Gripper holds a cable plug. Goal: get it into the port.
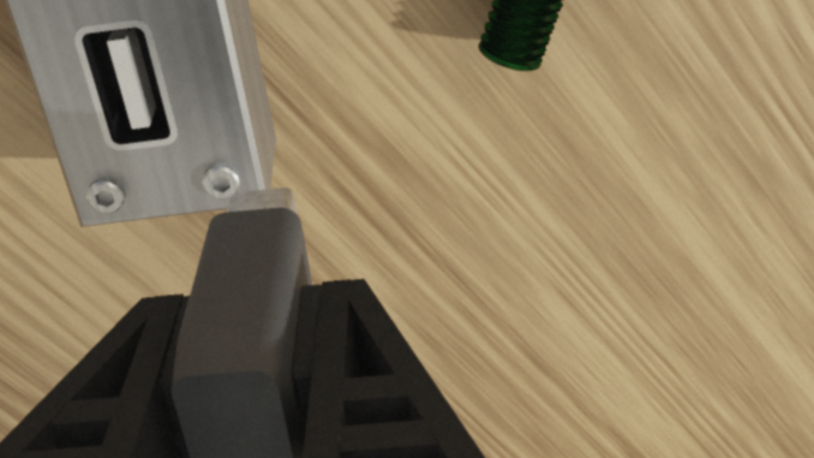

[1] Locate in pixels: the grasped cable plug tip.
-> [271, 242]
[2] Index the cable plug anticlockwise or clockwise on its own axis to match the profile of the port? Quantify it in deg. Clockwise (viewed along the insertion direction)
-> Anticlockwise, 1 degree
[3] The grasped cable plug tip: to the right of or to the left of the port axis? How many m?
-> Right, 0.022 m
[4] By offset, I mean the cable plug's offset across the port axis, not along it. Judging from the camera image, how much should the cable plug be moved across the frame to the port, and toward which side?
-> 22 mm toward the left
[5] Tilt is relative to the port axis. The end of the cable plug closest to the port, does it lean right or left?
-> It leans right.
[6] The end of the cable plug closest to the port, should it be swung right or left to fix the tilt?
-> It should be swung left.
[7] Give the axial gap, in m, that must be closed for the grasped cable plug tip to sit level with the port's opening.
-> 0.017 m
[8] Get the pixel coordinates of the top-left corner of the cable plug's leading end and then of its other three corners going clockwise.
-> [229, 191], [292, 185], [311, 291], [252, 296]
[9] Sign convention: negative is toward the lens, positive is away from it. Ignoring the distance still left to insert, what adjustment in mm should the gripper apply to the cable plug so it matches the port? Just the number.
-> -7
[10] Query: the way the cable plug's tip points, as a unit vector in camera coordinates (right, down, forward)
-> [-0.01, -0.53, 0.85]
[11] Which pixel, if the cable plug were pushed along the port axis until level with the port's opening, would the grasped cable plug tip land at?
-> [279, 174]
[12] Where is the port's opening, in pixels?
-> [127, 87]
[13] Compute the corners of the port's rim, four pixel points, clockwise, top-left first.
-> [79, 33], [142, 25], [172, 138], [113, 145]
